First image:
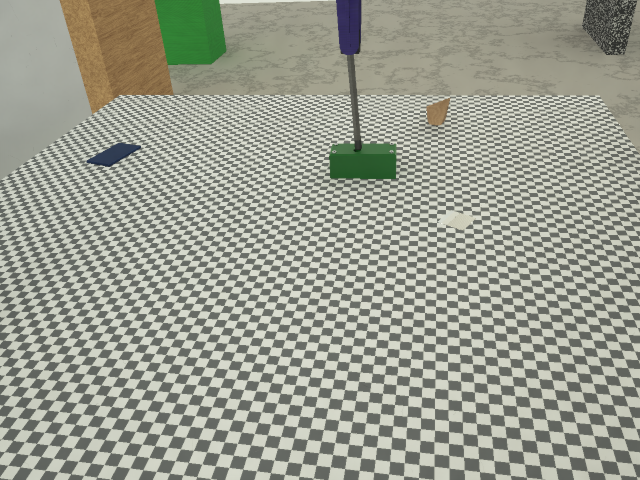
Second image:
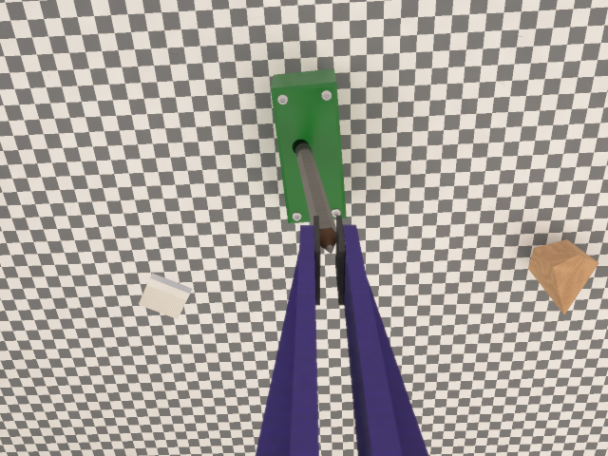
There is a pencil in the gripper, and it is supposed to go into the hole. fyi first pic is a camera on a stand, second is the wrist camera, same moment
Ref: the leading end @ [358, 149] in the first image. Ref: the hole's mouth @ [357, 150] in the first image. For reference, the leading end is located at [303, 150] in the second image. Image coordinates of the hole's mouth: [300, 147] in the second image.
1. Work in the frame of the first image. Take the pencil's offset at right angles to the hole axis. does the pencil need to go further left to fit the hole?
yes
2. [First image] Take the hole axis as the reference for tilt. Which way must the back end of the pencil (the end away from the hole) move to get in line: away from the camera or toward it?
Toward it
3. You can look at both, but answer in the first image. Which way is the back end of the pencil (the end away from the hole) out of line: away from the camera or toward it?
Away from the camera
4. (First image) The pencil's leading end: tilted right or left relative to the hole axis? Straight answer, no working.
Right
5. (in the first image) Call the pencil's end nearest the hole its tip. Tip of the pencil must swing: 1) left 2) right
1
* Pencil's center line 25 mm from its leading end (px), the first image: [356, 127]
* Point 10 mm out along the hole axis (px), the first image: [356, 142]
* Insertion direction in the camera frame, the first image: [0.06, 0.84, 0.54]
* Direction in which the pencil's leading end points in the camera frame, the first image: [0.11, 0.88, 0.46]
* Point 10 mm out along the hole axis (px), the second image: [300, 154]
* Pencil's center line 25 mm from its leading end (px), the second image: [307, 165]
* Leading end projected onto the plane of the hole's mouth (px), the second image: [303, 149]
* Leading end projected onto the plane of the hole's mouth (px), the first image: [358, 149]
